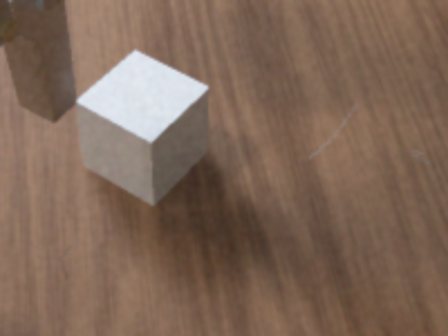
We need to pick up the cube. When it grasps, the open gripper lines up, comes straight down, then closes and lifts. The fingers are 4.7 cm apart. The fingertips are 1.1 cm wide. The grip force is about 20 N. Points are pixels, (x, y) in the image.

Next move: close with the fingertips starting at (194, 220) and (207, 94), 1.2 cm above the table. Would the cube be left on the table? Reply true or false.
true
